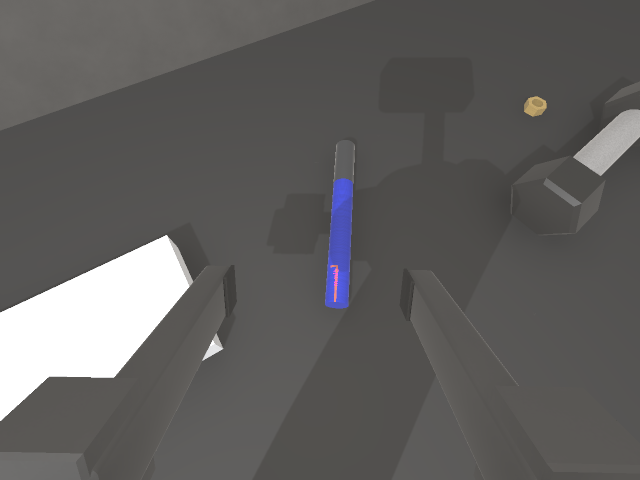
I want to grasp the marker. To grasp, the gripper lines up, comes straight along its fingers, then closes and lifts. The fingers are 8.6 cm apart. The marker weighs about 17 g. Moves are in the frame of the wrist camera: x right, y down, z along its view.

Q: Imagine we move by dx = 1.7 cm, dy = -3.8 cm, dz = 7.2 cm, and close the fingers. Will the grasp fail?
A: No

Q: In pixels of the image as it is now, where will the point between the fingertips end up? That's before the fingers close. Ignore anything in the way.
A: (341, 219)

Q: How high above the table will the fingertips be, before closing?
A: 1.7 cm
